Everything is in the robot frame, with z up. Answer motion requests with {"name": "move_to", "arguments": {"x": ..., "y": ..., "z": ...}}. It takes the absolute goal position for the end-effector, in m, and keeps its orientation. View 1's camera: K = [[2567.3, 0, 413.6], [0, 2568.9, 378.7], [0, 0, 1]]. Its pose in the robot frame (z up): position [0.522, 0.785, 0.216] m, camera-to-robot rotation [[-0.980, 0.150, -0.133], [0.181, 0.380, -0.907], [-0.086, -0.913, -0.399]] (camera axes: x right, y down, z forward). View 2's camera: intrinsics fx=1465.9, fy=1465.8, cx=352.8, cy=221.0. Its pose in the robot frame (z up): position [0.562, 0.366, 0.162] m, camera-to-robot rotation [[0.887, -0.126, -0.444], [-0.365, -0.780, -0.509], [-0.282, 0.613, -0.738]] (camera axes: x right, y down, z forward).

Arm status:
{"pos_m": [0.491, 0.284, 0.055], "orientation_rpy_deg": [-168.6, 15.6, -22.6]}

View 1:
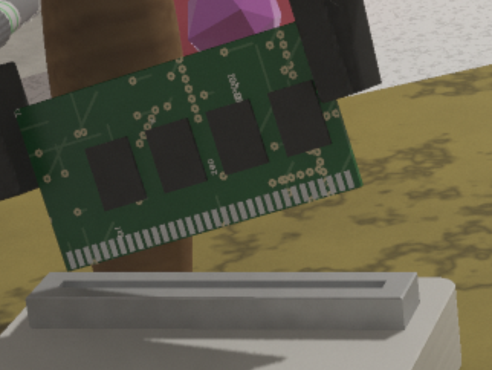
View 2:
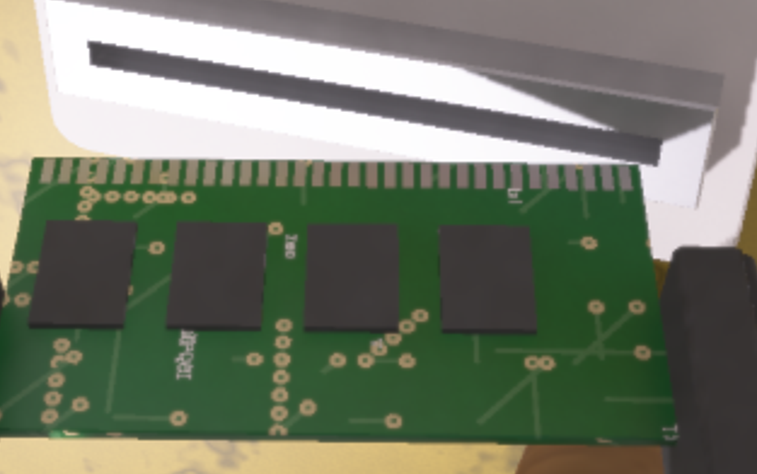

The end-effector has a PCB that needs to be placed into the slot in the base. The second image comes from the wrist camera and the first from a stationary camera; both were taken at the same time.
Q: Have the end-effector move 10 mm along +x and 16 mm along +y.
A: {"name": "move_to", "arguments": {"x": 0.501, "y": 0.300, "z": 0.055}}
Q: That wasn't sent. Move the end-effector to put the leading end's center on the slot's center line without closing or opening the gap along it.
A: {"name": "move_to", "arguments": {"x": 0.491, "y": 0.285, "z": 0.055}}
